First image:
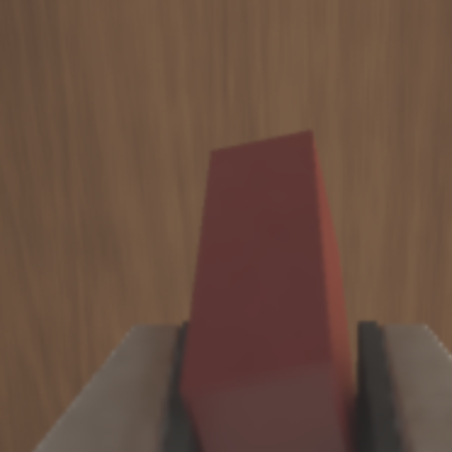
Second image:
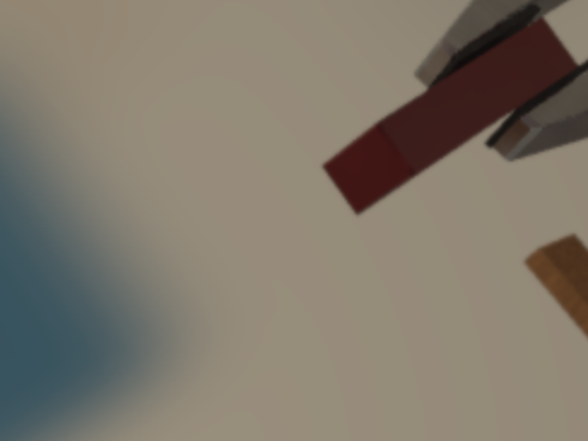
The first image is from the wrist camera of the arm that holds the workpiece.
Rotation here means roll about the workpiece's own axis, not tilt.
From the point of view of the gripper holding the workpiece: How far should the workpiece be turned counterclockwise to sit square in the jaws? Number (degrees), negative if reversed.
-12
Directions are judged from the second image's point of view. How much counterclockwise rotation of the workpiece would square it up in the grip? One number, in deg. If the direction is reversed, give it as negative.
12
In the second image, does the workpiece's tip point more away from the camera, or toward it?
toward
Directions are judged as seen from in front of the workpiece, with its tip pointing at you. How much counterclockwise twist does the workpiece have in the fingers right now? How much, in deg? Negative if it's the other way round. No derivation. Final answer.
-12
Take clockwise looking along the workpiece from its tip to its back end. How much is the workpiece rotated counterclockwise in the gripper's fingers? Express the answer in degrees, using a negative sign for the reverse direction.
-12
